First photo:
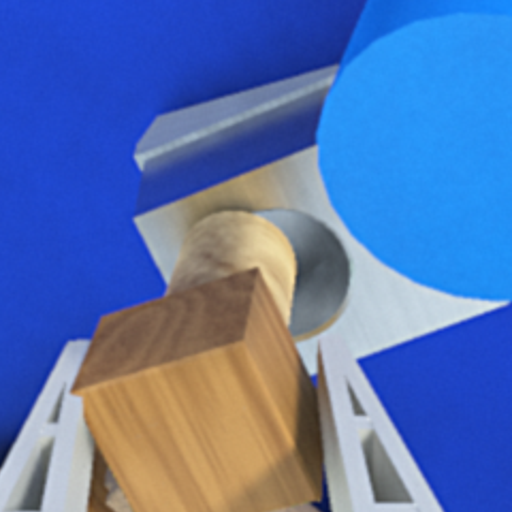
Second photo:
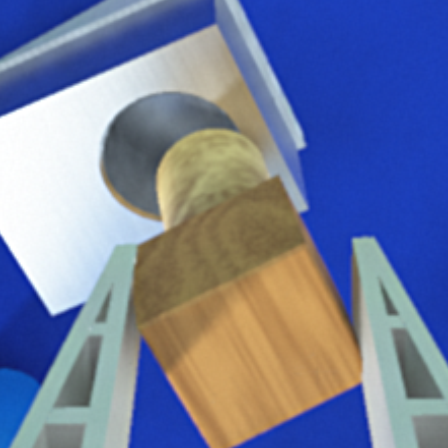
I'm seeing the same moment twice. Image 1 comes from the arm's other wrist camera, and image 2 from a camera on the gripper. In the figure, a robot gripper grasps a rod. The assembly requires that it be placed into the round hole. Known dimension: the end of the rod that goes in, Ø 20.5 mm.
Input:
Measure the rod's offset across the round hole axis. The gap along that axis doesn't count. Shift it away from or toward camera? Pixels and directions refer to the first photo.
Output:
Away
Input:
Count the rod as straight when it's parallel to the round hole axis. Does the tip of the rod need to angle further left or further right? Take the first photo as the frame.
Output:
Further left
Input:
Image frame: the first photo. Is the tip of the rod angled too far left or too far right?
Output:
Too far right
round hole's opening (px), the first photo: (278, 278)
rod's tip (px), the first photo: (237, 263)
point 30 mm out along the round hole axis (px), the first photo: (286, 380)
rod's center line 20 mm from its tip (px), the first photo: (222, 327)
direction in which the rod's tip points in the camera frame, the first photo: [0.16, -0.31, 0.94]
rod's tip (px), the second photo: (211, 178)
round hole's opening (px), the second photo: (171, 158)
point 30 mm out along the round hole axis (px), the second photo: (167, 255)
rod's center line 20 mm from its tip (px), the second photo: (228, 239)
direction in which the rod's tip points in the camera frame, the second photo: [-0.16, -0.30, 0.94]
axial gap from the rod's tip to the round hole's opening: 1.4 mm
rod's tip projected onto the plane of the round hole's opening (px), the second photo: (211, 174)
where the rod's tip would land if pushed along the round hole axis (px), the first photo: (237, 259)
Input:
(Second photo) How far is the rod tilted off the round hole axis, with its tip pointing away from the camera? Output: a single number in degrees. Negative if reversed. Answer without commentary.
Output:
0.9
